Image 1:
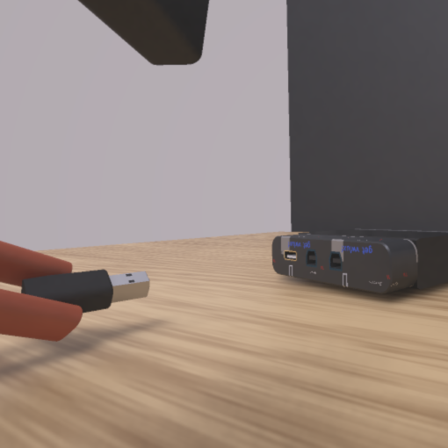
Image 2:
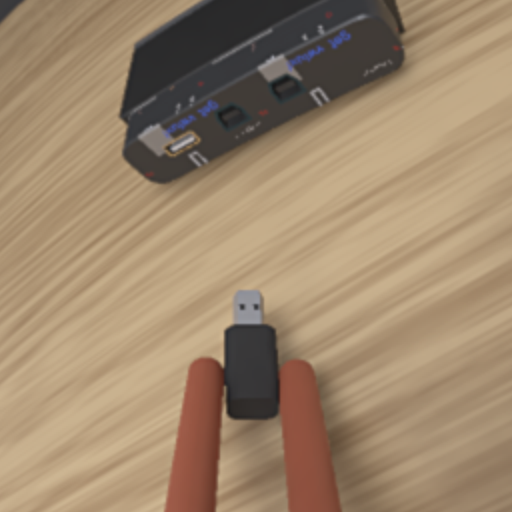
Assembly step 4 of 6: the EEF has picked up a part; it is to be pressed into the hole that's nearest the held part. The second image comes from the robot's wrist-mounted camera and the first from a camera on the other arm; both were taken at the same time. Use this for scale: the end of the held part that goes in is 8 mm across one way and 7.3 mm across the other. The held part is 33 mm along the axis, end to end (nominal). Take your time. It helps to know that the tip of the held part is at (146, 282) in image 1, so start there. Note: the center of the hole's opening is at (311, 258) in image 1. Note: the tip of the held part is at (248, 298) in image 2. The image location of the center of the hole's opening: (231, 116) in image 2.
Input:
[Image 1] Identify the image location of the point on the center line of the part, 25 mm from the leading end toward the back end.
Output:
(59, 295)
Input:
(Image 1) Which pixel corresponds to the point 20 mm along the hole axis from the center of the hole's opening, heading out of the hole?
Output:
(279, 262)
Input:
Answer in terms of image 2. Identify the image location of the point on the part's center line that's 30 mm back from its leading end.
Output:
(252, 397)
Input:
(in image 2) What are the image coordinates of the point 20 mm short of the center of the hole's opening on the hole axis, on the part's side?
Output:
(229, 154)
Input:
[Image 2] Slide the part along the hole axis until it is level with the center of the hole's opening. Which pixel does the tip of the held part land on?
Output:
(249, 106)
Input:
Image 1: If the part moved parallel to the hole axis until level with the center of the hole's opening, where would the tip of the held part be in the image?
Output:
(319, 259)
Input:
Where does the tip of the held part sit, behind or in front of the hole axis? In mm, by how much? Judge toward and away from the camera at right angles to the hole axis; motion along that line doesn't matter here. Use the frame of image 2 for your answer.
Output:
in front, 4.4 mm
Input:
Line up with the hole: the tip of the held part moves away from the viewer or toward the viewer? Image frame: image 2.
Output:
away
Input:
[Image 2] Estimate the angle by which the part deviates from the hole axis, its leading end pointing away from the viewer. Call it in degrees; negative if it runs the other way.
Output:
2
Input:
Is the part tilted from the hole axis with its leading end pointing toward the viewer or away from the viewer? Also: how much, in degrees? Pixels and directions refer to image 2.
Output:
away, 2 degrees
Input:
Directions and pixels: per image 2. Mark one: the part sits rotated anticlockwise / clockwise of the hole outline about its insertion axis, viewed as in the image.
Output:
clockwise
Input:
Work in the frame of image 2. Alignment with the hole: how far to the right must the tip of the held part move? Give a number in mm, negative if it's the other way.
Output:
-6.1
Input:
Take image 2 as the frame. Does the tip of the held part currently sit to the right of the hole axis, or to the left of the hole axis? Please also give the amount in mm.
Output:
right, 6.1 mm
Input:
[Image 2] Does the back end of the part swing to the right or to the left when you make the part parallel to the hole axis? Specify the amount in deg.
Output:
left, 3 degrees
